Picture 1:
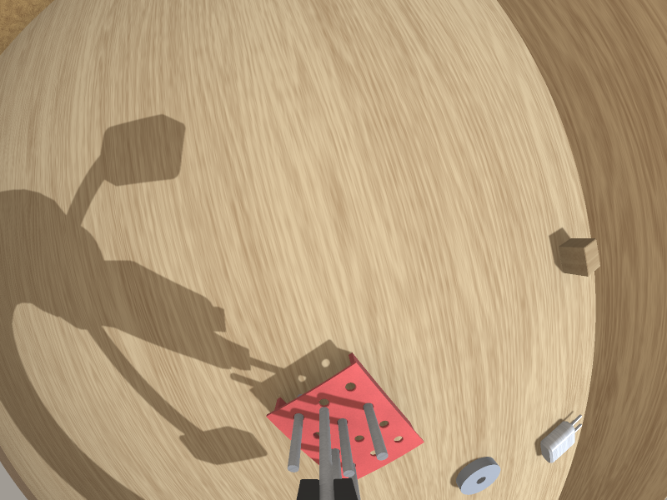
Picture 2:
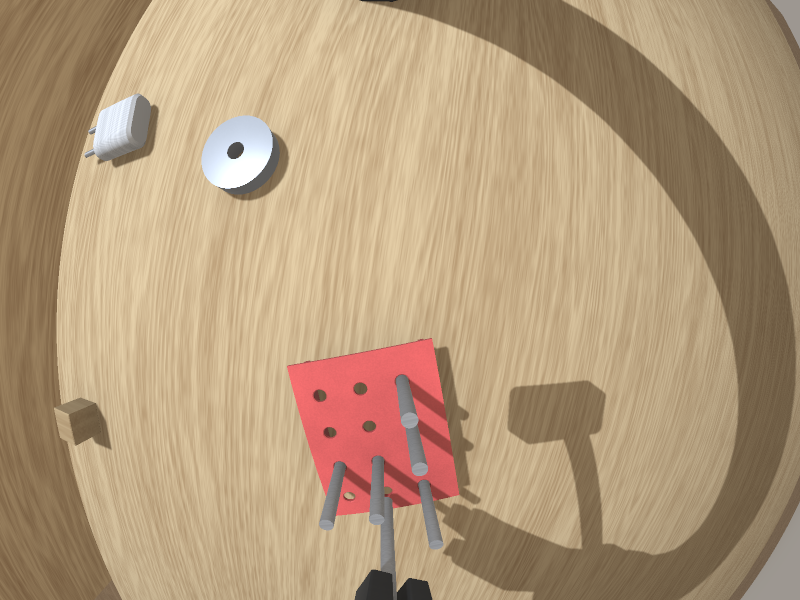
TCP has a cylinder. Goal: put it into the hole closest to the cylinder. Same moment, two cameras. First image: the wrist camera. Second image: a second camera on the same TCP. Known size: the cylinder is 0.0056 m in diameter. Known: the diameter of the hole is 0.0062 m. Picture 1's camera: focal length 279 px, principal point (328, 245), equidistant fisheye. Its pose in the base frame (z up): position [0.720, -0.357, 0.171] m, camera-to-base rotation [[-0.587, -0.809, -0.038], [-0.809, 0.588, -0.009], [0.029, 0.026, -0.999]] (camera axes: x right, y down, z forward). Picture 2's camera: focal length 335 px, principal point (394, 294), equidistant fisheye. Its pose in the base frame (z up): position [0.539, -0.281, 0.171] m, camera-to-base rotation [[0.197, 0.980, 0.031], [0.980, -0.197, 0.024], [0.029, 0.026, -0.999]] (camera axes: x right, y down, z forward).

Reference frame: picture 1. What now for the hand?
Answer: It's lined up and straight, so guide it straight in.
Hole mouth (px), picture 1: (324, 403)
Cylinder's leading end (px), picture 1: (324, 410)
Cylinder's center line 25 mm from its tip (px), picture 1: (324, 437)
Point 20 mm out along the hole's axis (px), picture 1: (324, 422)
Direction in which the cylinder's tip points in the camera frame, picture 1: [-0.03, -0.03, 1.00]
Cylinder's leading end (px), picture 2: (386, 501)
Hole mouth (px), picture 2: (386, 491)
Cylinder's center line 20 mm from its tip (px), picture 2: (387, 526)
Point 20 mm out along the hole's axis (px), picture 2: (386, 515)
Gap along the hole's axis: 8.1 mm
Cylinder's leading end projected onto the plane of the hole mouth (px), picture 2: (386, 492)
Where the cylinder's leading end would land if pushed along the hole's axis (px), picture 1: (323, 403)
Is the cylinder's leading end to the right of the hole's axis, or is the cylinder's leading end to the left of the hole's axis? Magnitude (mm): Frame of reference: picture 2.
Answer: 0.0 mm
